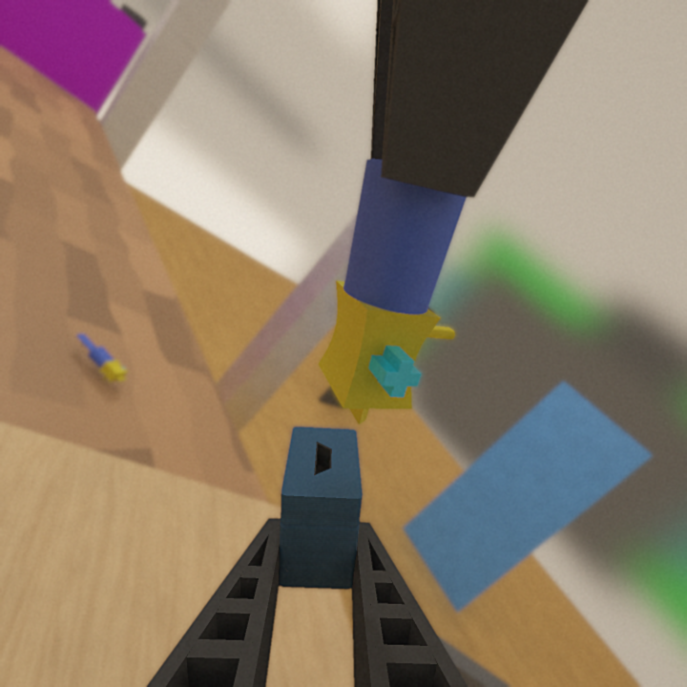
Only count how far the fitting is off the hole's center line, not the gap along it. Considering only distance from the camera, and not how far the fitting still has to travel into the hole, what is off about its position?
It is too close to the camera
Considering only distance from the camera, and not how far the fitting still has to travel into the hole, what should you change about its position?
Move it farther from the camera
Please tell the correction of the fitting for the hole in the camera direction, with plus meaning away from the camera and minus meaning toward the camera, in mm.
+6.9 mm
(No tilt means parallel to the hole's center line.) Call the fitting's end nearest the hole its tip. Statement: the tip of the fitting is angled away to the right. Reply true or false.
false
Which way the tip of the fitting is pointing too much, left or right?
It points too much to the left.
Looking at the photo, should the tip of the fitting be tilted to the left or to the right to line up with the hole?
To the right.
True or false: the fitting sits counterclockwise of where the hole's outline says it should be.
True.
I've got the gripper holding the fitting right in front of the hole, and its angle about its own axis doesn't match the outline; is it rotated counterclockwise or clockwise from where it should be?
It's rotated 18° counterclockwise from where it should be.
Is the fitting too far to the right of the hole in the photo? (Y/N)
Y
